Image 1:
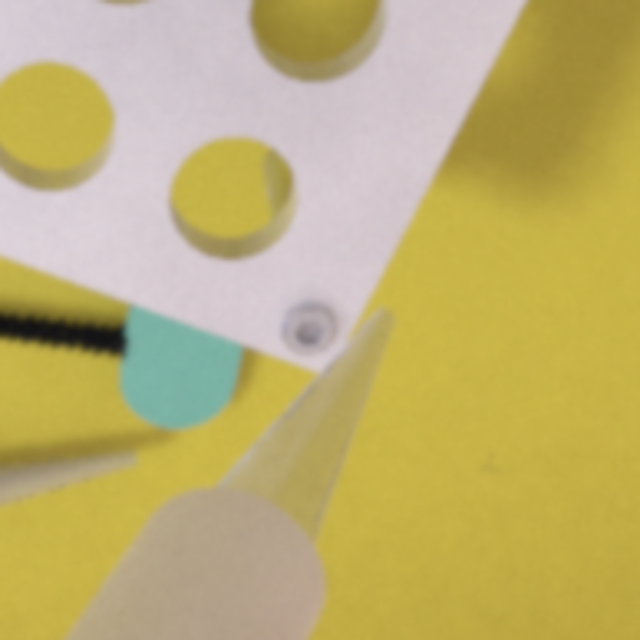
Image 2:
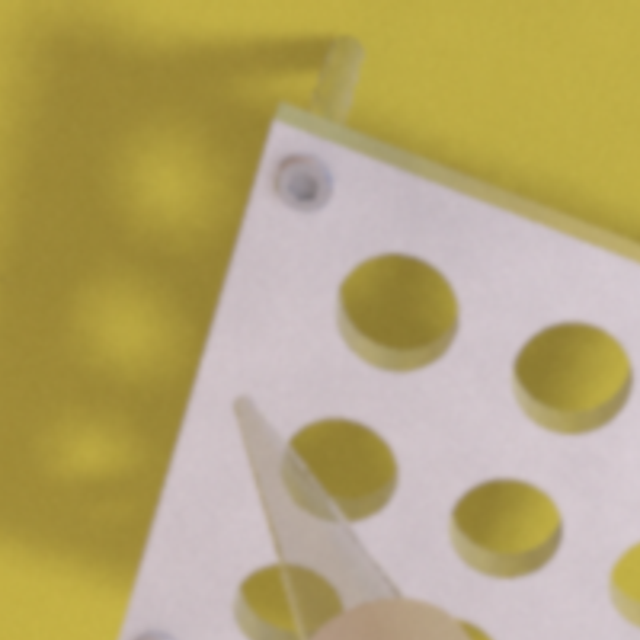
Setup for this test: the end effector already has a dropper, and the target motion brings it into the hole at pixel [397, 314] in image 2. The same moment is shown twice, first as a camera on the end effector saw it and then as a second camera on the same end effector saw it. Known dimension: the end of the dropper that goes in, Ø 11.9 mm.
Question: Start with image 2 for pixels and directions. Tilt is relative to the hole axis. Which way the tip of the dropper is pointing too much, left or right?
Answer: It points too much to the left.

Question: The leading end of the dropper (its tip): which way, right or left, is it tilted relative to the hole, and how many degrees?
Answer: Left, 20°

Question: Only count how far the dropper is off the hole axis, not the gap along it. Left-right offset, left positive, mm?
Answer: 15.0 mm

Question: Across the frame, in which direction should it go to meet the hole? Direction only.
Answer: right
